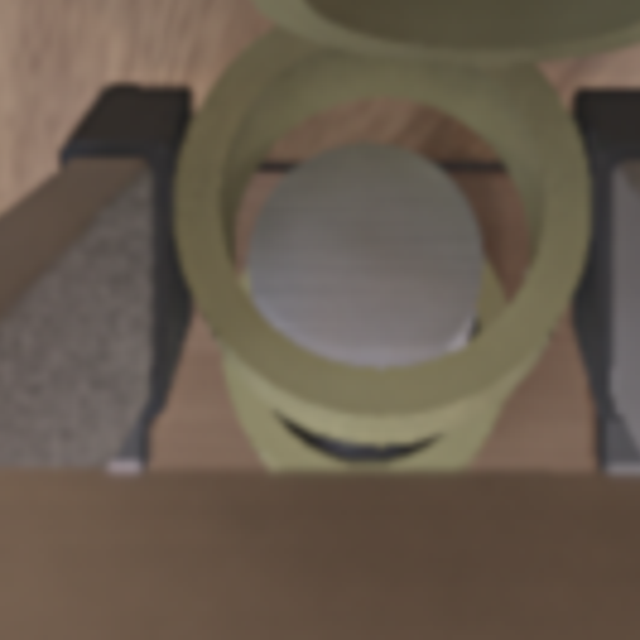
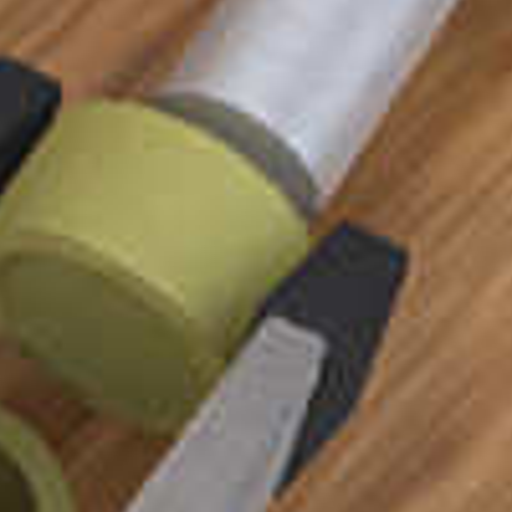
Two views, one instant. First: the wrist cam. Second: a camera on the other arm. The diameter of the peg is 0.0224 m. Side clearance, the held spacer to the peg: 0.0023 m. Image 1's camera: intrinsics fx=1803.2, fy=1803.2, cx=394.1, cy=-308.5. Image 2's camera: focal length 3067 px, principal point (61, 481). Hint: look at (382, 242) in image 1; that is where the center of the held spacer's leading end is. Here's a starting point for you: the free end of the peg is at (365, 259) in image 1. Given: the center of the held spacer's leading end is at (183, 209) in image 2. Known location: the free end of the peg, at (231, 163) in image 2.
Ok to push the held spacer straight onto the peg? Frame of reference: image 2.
Yes. It's lined up and straight, so push it straight on.
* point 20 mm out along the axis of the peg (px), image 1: (364, 211)
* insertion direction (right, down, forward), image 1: [-0.01, 0.48, 0.88]
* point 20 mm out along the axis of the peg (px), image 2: (141, 296)
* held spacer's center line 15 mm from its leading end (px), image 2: (114, 310)
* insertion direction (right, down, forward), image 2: [0.51, -0.77, 0.39]
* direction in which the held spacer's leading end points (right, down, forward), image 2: [0.51, -0.77, 0.39]
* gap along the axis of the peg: 7.9 mm
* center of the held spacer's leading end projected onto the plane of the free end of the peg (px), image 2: (219, 156)
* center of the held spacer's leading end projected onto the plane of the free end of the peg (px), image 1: (382, 259)
